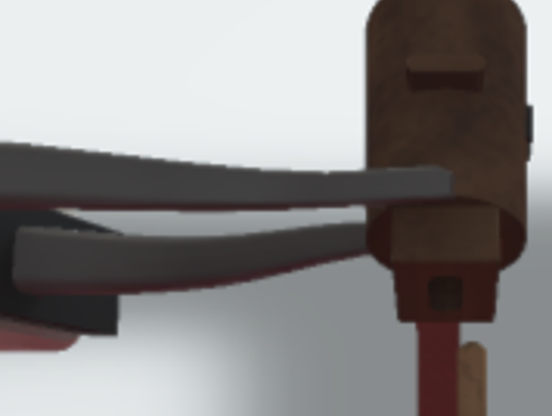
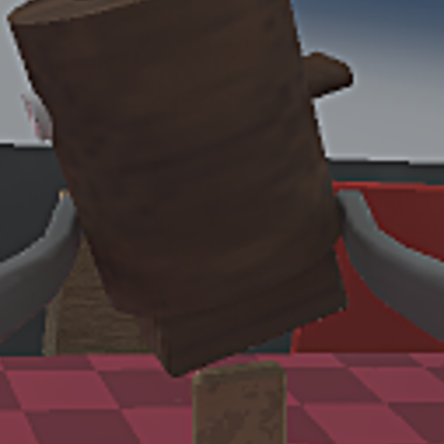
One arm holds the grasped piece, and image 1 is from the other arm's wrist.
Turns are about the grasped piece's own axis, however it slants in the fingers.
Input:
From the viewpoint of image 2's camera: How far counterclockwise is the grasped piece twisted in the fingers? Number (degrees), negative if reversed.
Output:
18
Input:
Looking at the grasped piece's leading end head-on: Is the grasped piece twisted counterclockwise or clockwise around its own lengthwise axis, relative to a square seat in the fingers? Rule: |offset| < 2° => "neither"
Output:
clockwise
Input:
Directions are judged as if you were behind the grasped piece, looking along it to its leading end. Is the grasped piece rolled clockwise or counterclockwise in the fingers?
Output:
counterclockwise
